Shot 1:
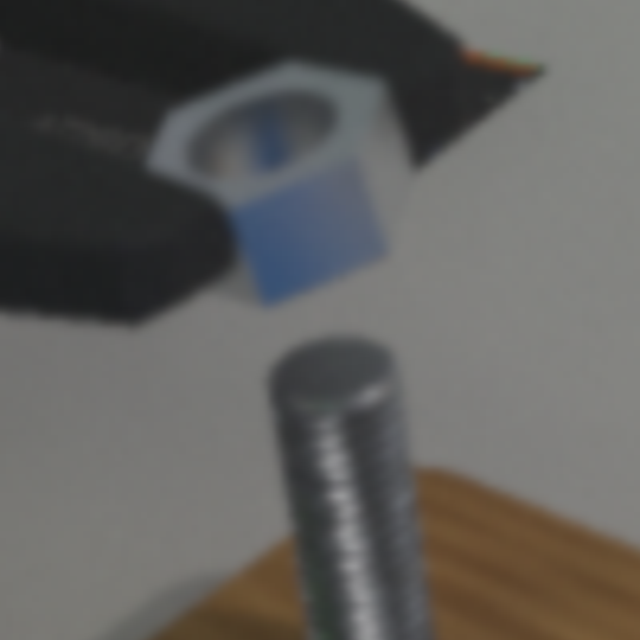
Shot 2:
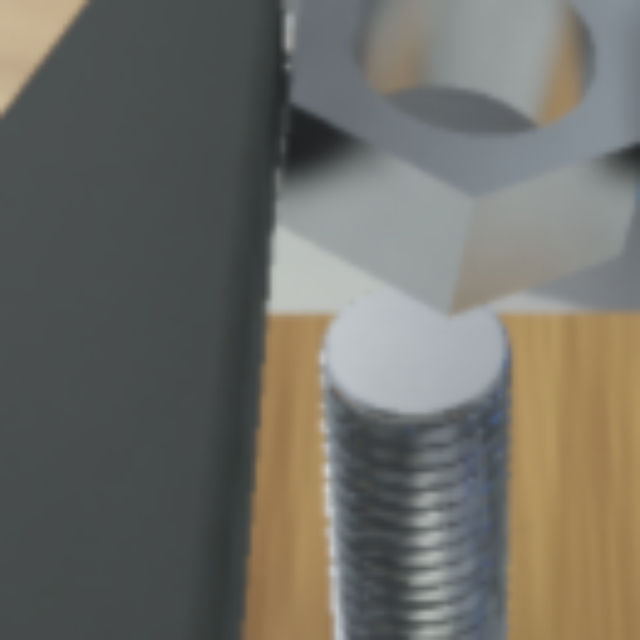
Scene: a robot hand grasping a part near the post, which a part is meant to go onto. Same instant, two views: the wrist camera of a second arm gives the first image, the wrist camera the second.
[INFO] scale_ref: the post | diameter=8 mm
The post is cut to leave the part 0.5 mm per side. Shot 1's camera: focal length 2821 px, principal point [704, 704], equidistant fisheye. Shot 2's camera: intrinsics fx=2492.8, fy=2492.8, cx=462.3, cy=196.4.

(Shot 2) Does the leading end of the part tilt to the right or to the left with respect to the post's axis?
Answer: left
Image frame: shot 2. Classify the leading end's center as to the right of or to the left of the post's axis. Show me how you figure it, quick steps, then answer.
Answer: Leading end at [448, 170], post at [415, 346]
Gap along the axis ≈ 9.7 mm
Pushed straight on, it lands at [449, 347]
Its miss has a component of 33.8 px to the right
Scale that way ≈ 24.67 px/mm
Offset = 33.8 / 24.67 = 1.4 mm
=> right
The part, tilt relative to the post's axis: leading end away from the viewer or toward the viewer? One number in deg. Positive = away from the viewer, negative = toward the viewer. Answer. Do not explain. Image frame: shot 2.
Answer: 5
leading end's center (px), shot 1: [295, 235]
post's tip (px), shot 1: [332, 368]
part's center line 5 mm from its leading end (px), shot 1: [270, 161]
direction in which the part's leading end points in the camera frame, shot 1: [0.20, 0.72, 0.67]
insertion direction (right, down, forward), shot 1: [0.04, 0.77, 0.64]
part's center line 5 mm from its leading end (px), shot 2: [466, 79]
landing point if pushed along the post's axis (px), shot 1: [316, 379]
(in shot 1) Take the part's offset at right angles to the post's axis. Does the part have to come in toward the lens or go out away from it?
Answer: out
